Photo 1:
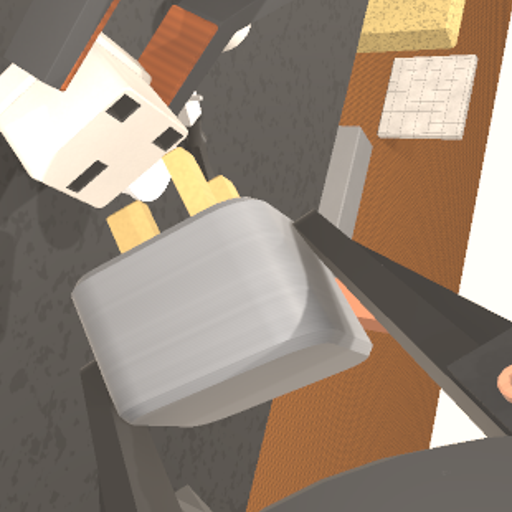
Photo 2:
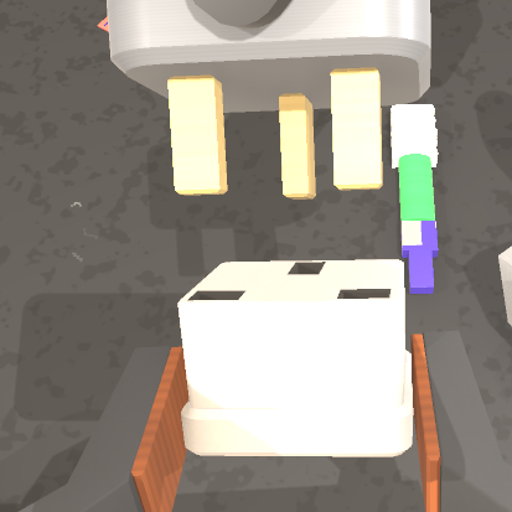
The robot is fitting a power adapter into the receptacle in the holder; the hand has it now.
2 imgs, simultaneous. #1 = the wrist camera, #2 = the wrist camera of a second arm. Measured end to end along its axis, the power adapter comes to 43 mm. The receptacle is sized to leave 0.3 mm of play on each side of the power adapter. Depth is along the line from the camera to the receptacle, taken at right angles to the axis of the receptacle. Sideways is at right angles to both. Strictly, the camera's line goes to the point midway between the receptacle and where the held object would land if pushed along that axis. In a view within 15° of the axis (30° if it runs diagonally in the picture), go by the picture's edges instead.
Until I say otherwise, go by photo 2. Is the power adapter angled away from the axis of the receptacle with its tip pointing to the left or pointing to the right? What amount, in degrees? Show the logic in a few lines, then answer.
Tip at (291, 195)
20 mm back along its center line: (286, 56)
If it were straight, that would be at (282, 52)
The difference has a component of 3.0 px to the right
At about 6.97 px/mm, that's 3.0 / 6.97 = 0.4 mm
Its rear end leans asin(0.4 / 20) = 1° that way, so its tip points to the left
Answer: Left, 1°
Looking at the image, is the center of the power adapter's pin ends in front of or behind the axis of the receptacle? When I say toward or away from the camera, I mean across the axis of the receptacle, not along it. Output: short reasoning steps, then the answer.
Photo 2: tip at (291, 195), receptacle at (300, 278)
Photo 1: tip at (156, 192), receptacle at (112, 154)
Let g be the gap along the axis, d the offset away from photo 2's camera, and s the offset to the right in photo 2
s ≈ -0.5 mm
In photo 2 it looks 12.5 mm out along the axis: 0.97 g + 0.24 d = 12.5
In photo 1 it looks 2.4 mm across the axis (right is positive): -0.93 d - 0.36 s = 2.4
Solving: g = 13.5 mm, d = -2.4 mm
Answer: In front
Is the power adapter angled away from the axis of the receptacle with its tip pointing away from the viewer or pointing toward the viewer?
Toward
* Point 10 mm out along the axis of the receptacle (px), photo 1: (138, 187)
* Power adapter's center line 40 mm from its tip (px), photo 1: (245, 376)
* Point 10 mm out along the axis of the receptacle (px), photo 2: (296, 216)
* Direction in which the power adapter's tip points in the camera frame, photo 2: [0.03, 0.99, 0.15]
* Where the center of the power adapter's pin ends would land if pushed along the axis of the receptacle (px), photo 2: (297, 282)
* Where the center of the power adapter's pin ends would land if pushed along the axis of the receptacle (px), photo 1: (121, 146)
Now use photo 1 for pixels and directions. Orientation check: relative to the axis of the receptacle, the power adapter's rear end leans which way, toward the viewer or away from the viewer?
Away
